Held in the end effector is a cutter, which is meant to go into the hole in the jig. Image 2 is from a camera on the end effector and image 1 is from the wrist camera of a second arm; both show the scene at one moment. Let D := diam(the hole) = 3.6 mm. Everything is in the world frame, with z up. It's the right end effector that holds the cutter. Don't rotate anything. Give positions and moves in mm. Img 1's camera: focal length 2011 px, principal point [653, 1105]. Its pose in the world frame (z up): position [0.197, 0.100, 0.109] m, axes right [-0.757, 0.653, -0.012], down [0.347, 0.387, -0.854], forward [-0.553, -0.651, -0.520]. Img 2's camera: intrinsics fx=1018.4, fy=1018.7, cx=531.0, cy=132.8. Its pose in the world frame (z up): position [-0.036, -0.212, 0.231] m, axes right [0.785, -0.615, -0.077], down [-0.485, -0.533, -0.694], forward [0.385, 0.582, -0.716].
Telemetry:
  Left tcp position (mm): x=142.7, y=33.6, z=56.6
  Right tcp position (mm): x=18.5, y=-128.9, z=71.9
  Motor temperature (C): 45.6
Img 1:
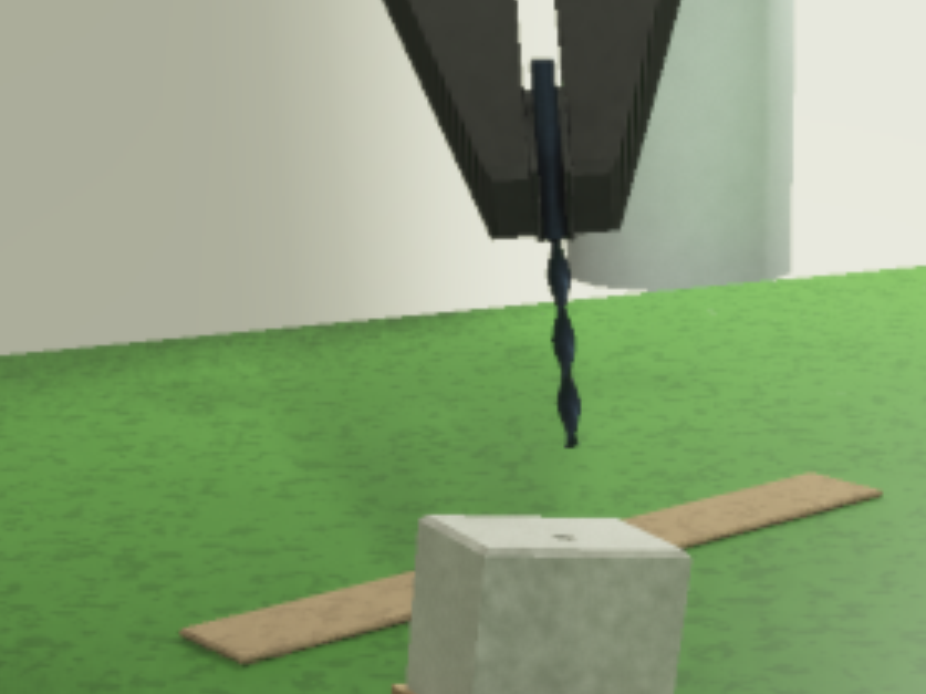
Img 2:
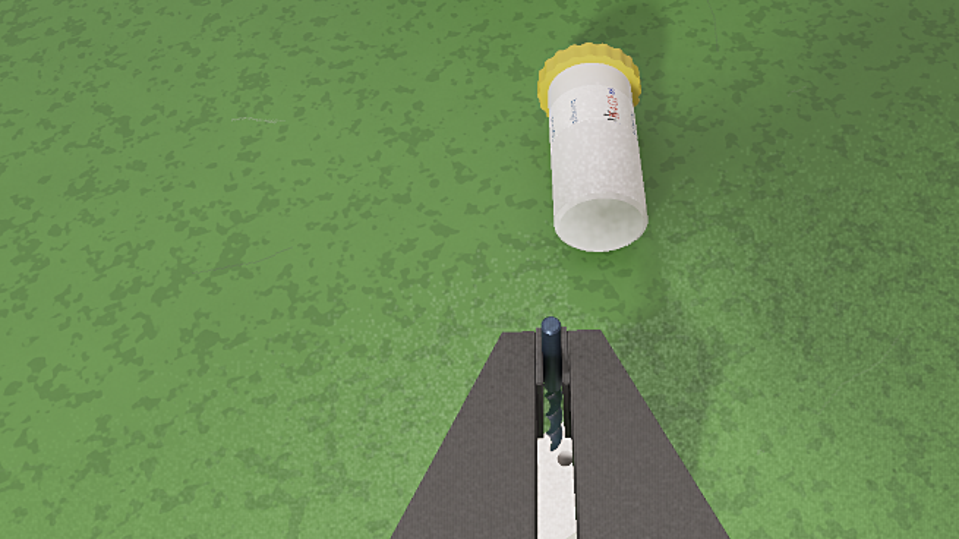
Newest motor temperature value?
45.6 C
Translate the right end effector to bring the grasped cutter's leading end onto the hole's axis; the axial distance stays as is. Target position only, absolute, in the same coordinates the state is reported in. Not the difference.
x=19.6, y=-127.2, z=72.0
